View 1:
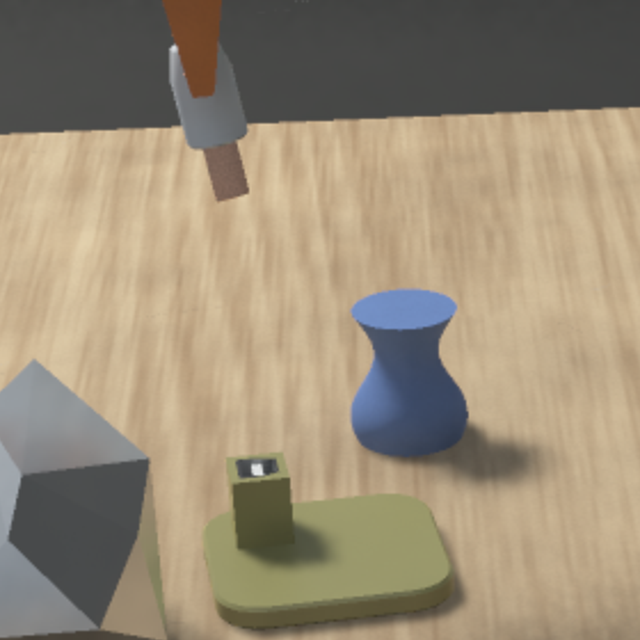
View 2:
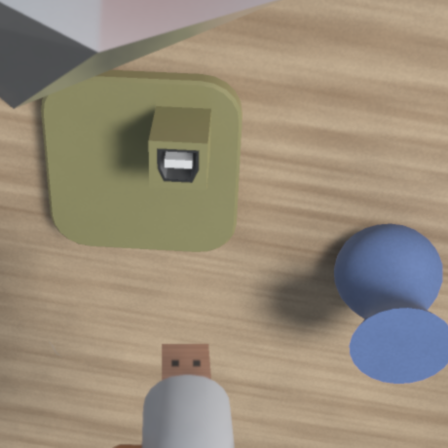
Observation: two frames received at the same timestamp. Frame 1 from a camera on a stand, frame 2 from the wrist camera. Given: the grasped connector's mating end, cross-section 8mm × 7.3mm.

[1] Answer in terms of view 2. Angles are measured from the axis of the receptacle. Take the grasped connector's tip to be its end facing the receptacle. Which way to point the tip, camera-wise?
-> Toward the camera.
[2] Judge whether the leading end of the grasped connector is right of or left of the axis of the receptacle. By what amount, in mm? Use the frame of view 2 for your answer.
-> right, 6.2 mm
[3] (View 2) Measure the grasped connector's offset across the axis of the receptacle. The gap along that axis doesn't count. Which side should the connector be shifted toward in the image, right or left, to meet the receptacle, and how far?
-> Left, 6.2 mm
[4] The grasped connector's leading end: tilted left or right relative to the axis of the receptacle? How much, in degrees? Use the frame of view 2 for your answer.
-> left, 5 degrees
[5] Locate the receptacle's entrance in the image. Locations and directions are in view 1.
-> [257, 467]
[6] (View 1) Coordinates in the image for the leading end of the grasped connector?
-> [232, 194]
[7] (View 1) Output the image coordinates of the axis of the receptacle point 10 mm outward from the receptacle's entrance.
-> [254, 426]
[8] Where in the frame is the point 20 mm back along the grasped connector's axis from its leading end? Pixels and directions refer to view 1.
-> [208, 102]
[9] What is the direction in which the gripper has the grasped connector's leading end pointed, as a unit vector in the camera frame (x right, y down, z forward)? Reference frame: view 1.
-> [0.20, 0.87, 0.45]
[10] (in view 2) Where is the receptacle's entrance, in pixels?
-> [178, 165]
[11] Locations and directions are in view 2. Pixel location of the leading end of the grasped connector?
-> [184, 360]
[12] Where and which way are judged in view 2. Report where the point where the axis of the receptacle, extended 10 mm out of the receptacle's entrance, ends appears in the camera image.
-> [174, 190]
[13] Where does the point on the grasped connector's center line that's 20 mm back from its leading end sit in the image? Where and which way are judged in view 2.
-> [187, 441]
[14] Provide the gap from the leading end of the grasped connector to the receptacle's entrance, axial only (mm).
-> 61.3 mm
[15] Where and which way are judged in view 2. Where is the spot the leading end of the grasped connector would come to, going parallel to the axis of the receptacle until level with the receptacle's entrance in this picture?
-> [204, 166]
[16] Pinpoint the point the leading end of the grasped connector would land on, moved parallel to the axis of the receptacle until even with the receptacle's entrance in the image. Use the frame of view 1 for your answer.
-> [254, 455]
